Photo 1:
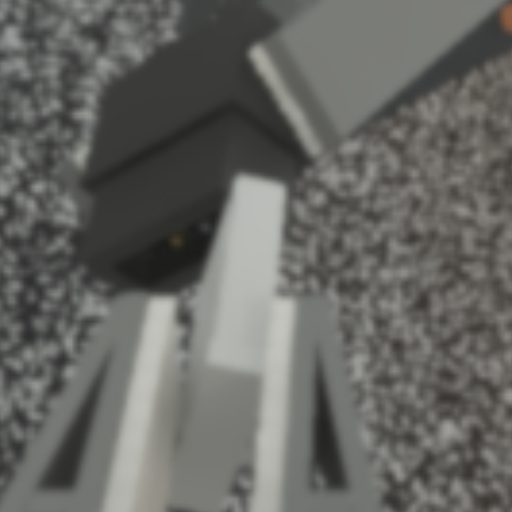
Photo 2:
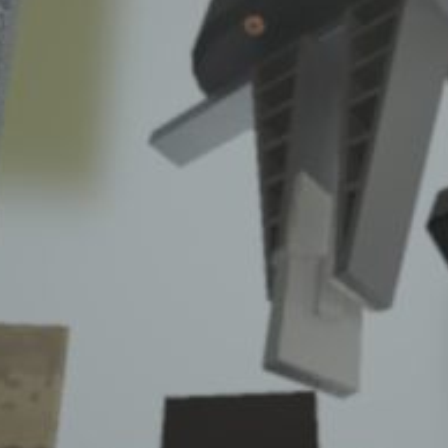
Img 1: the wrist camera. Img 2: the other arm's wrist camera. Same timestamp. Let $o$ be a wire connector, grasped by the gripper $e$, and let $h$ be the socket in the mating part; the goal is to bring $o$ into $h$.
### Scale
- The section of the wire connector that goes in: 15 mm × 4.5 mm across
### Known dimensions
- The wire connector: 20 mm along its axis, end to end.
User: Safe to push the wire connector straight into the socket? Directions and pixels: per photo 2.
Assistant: Not yet. Swing the wire connector's rear end 7.9° to the left and 7.2° nearer to the camera, pivoting on its leading end. Roll it 33.8° clockwise, as seen from its rear end. Shift the wire connector 10 mm to the left and 1 mm nearer to the camera. Then slide it straight in.

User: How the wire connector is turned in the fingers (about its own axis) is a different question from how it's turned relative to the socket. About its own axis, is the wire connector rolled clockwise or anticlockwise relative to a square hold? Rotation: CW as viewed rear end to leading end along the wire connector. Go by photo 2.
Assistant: Clockwise
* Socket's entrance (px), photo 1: (181, 251)
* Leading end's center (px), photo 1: (241, 237)
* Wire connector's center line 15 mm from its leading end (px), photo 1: (222, 380)
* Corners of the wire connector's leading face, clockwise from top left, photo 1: (238, 172), (286, 183), (245, 298), (199, 288)
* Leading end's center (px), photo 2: (311, 381)
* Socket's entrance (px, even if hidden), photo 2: (243, 403)
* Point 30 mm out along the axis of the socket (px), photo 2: (246, 222)
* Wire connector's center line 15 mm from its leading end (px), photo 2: (319, 293)
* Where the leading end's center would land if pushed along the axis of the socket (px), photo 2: (312, 402)
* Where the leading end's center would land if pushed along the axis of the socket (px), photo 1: (245, 209)
